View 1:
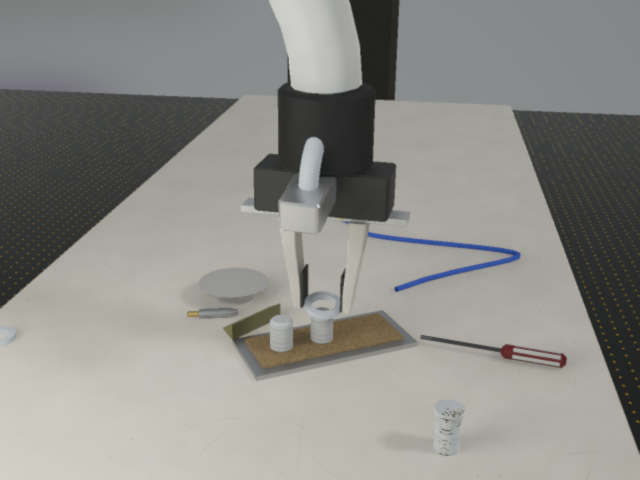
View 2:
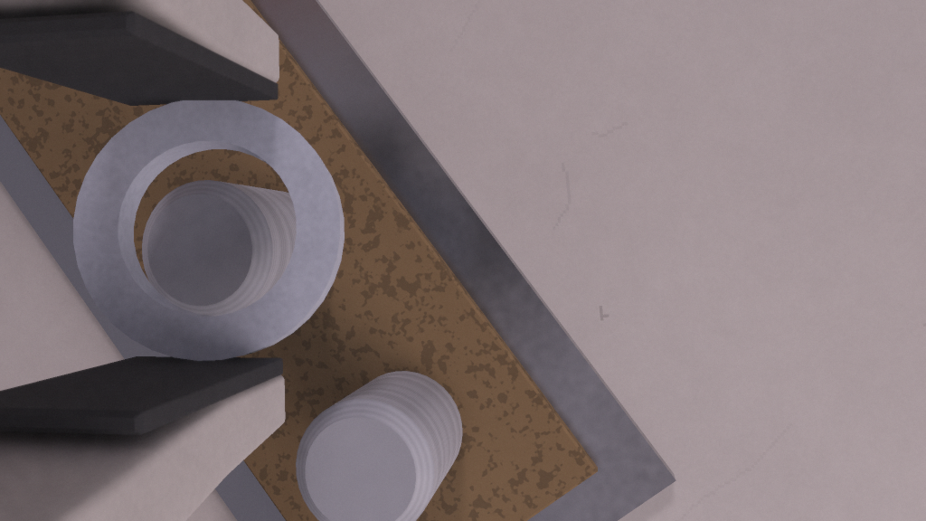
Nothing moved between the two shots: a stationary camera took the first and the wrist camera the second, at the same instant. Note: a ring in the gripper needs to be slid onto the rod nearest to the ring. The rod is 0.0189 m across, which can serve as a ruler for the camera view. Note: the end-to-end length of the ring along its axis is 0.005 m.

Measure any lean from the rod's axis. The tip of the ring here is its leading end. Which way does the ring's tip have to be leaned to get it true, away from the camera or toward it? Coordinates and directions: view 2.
Toward

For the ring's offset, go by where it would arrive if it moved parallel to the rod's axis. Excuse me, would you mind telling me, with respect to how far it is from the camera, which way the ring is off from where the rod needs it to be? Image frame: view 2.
Too near the camera

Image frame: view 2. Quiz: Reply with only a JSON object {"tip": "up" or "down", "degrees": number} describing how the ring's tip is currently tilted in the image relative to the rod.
{"tip": "down", "degrees": 5}

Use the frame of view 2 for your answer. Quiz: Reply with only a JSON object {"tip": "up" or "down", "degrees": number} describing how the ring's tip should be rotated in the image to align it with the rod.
{"tip": "up", "degrees": 5}

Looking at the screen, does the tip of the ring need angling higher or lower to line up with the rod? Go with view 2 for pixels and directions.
Higher

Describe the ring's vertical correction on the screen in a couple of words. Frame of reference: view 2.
Move it down

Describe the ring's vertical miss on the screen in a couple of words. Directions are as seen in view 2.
Too far up
